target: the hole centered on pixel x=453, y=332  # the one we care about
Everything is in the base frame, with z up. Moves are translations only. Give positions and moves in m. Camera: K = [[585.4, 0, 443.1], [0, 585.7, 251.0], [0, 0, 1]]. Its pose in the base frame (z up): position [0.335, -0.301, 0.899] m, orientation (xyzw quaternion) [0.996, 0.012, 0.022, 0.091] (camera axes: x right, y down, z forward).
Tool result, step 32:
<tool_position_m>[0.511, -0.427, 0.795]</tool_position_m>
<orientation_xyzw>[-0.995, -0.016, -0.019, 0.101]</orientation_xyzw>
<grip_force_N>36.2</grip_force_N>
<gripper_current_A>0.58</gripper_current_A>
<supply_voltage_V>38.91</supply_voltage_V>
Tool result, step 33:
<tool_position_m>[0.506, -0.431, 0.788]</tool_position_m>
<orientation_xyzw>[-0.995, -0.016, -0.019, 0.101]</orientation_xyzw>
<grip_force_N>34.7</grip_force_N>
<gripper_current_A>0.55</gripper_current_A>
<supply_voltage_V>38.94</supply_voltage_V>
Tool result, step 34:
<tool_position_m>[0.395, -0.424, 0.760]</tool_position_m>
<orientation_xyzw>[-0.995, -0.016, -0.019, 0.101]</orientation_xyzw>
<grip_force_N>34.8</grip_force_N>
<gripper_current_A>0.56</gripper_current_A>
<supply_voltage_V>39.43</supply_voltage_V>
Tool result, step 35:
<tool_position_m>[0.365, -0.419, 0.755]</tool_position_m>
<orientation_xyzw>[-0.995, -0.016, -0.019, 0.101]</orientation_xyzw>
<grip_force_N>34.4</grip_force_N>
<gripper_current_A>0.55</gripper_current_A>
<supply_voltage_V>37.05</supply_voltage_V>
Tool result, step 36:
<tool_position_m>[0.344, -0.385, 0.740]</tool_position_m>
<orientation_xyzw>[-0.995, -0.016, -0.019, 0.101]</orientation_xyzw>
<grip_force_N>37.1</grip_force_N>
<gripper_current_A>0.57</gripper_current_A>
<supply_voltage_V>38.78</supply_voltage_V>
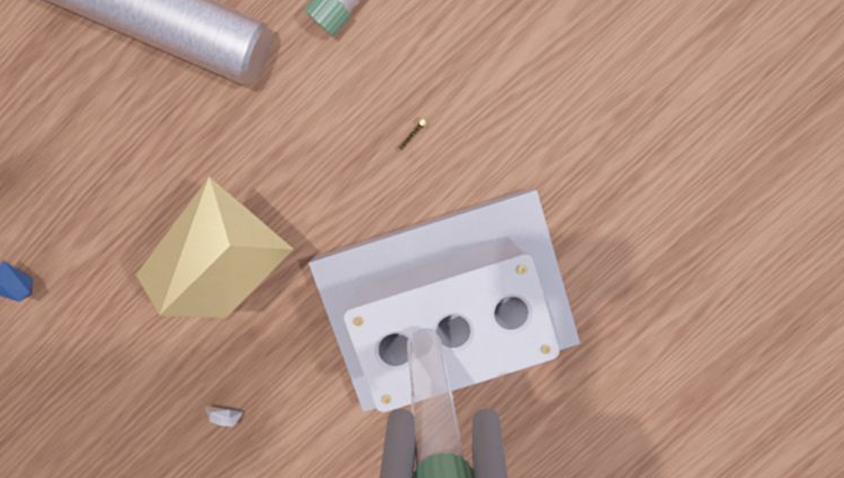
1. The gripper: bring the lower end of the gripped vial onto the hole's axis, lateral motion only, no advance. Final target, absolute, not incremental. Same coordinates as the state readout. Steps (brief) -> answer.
Now at [0.344, -0.385, 0.740]
Move by [0.012, 0.003, 0.000]
x: 0.344 + 0.012 = 0.356
y: -0.385 + 0.003 = -0.382
z: 0.740 + 0.000 = 0.740
=> [0.356, -0.382, 0.740]

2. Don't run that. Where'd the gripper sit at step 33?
[0.506, -0.431, 0.788]

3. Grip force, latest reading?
37.1 N

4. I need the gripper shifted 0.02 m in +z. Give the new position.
[0.344, -0.385, 0.760]
